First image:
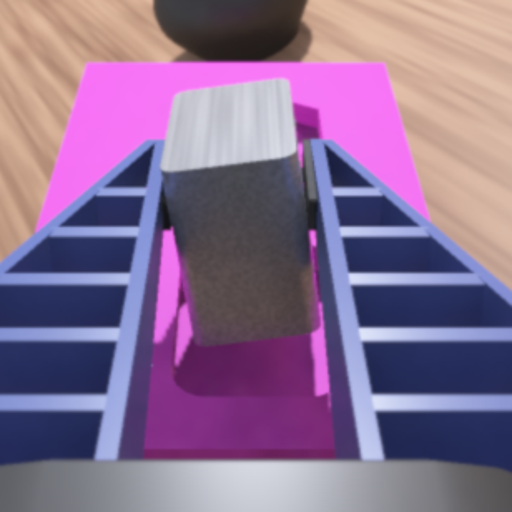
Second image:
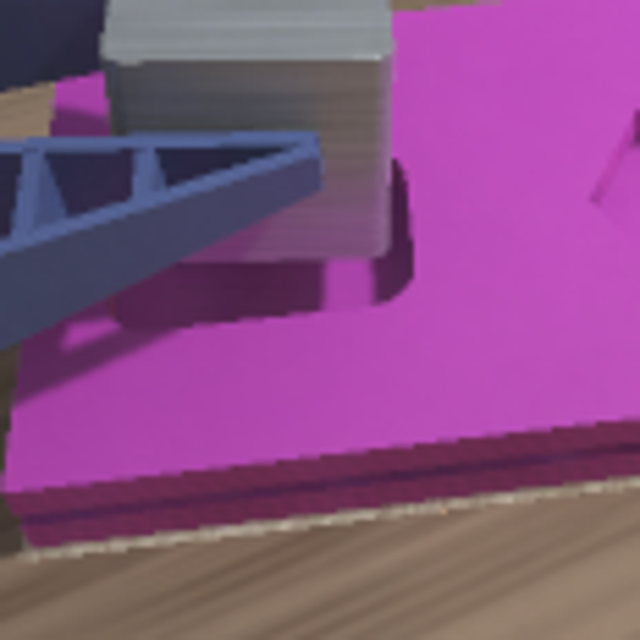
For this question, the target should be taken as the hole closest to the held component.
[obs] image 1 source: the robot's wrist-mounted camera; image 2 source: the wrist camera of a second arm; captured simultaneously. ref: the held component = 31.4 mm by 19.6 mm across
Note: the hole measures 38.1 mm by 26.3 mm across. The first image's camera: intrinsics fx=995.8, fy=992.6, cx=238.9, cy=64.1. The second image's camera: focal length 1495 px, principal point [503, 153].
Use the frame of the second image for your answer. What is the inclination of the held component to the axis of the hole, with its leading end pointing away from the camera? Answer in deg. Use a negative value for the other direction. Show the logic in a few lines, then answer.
If it were straight, the held component would be seen about 42° from end-on
It's seen about 50° from end-on
Its rear end leans 50 - 42 = 8° away from the camera, so its leading end points towards the camera
So: -8

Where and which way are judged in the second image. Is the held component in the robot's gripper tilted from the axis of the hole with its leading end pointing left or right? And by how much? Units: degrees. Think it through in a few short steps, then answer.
Leading end at [258, 209]
20 mm back along its center line: [253, 79]
If it were straight, that would be at [230, 96]
The difference has a component of 26.0 px right
At about 8.77 px/mm, that's 26.0 / 8.77 = 3.0 mm
Its rear end leans asin(3.0 / 20) = 9° that way, so its leading end points left
So: left, 9 degrees

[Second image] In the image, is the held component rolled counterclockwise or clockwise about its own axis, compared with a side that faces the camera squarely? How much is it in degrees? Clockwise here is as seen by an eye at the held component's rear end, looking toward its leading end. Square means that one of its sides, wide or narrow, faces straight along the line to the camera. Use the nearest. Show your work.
Across its leading end, its midline runs from [129, 212] to [385, 206]
Square to the camera, that would run from [129, 215] to [385, 203]
So it's rolled about 2° clockwise
So: clockwise, 2 degrees
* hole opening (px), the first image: [255, 311]
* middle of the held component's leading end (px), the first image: [256, 283]
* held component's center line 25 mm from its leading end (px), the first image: [233, 146]
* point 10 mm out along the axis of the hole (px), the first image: [255, 263]
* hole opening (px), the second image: [261, 237]
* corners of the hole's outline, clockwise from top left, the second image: [116, 178], [403, 146], [418, 301], [102, 337]
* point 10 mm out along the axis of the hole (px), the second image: [248, 184]
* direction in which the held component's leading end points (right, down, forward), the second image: [-0.07, 0.79, 0.61]
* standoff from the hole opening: 5.4 mm
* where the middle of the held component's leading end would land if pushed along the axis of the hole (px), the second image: [265, 237]
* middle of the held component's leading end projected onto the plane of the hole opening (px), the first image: [256, 309]
